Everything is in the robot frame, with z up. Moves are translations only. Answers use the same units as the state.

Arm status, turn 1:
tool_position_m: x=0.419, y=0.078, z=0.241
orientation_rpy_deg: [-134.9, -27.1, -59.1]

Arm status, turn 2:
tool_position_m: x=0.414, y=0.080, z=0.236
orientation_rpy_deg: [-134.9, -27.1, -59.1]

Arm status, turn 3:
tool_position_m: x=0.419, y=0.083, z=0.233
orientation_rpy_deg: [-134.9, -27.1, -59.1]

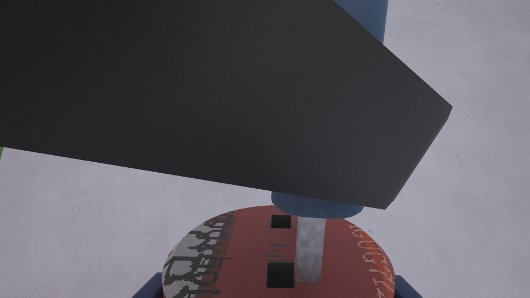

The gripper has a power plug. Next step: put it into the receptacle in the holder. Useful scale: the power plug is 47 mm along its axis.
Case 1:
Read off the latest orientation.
[-134.9, -27.1, -59.1]

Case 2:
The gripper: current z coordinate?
0.233 m

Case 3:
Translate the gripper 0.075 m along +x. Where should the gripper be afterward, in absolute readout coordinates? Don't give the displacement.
x=0.494, y=0.083, z=0.233
